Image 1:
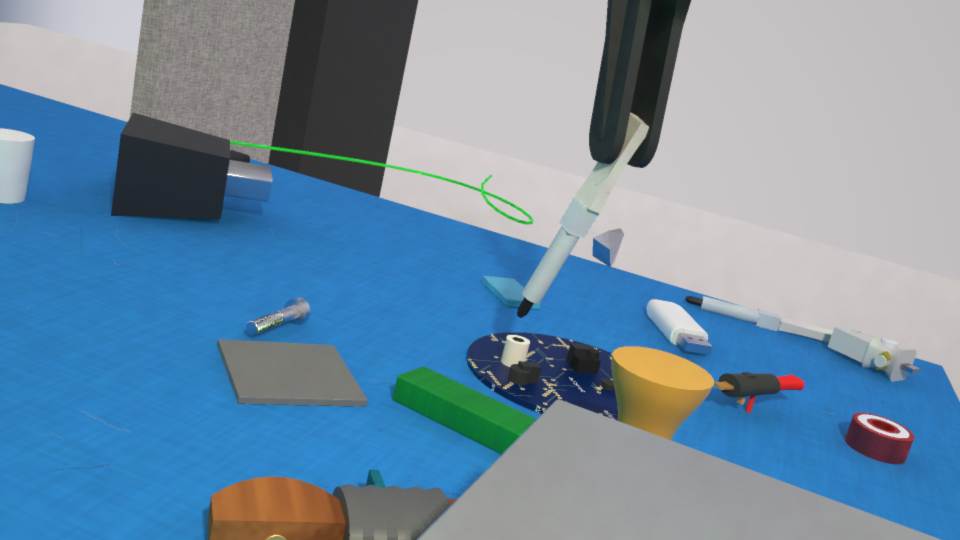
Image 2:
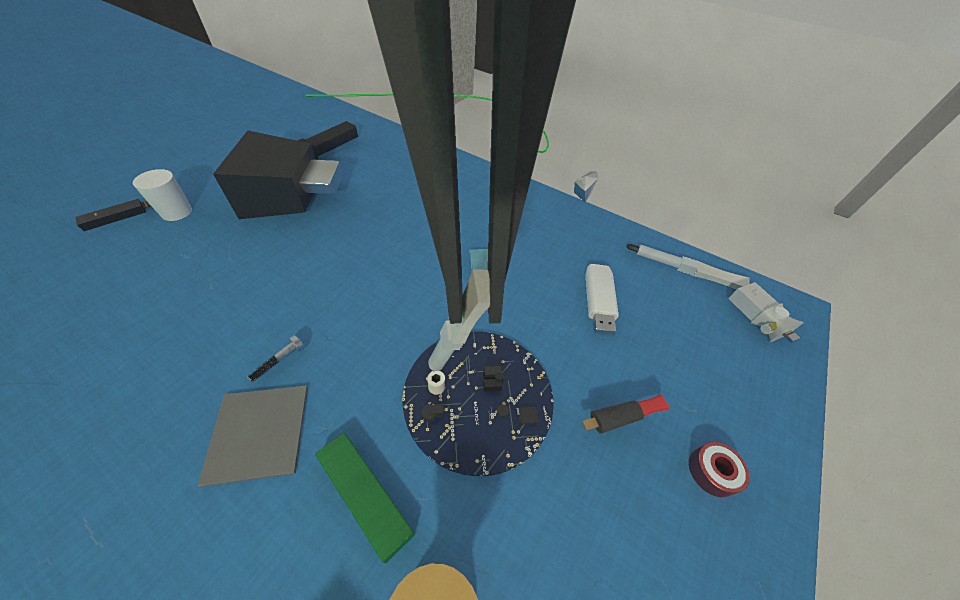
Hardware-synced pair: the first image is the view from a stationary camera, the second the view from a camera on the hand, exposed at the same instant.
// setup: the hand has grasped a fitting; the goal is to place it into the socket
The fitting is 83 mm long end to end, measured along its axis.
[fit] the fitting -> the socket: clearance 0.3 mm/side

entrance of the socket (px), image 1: x=518, y=339
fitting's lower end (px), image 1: x=519, y=316
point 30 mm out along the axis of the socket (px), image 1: x=537, y=263
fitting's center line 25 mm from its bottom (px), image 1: x=553, y=260
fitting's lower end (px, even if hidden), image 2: x=432, y=368
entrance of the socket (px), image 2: x=436, y=378
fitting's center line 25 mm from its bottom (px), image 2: x=443, y=351
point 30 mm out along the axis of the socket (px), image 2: x=434, y=347
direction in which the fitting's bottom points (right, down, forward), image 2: [-0.29, 0.46, 0.84]
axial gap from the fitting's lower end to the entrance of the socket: 8.8 mm
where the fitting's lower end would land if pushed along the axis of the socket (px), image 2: x=433, y=377
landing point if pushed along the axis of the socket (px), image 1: x=514, y=338

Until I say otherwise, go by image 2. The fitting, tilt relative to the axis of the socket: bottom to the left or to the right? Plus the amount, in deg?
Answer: 12 degrees left

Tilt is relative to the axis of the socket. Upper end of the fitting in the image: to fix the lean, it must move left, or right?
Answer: left

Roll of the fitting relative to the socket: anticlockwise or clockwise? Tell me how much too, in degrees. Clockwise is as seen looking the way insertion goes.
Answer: Unclear from this view: probably between 16 degrees clockwise and 16 degrees anticlockwise. I'd look again from closer, or from another side.

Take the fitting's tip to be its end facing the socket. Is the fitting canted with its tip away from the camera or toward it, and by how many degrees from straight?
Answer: Tip away from the camera, 12°

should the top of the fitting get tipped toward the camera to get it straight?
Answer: no

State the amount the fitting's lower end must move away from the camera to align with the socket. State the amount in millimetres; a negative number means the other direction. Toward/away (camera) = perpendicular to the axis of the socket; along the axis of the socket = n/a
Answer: -0.9

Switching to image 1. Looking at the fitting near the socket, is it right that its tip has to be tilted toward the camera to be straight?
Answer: Yes

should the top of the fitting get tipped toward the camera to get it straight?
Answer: no

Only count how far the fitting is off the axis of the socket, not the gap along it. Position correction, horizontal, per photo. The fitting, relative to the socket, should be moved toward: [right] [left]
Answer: Right

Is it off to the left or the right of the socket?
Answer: left
